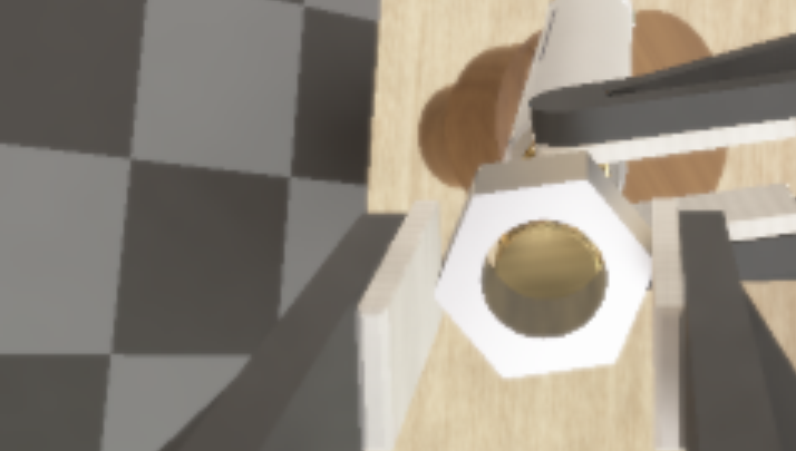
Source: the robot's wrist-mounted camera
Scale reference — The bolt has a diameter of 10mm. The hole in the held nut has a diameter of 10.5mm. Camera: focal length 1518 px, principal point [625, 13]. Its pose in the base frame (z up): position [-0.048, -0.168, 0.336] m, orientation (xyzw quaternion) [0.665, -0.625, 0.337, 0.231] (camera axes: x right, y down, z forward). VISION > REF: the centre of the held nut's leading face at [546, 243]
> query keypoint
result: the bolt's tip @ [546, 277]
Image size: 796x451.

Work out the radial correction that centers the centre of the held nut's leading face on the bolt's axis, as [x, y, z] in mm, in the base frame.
[-3.5, -0.9, -1.0]
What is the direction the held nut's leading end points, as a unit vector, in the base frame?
[0.36, -0.67, -0.65]
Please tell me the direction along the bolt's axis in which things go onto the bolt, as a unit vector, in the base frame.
[0.36, -0.70, -0.62]
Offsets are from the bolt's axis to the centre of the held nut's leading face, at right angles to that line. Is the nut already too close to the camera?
Yes
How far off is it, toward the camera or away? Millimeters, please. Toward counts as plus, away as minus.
+3.7 mm
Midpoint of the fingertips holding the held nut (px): [546, 256]
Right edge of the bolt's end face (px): [599, 286]
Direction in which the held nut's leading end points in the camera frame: [-0.03, -0.21, 0.98]
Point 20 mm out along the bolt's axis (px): [530, 376]
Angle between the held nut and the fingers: 4°
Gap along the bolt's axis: 1.3 mm
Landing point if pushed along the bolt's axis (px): [547, 237]
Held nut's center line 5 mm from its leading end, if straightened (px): [543, 264]
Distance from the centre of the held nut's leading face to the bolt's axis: 3.7 mm
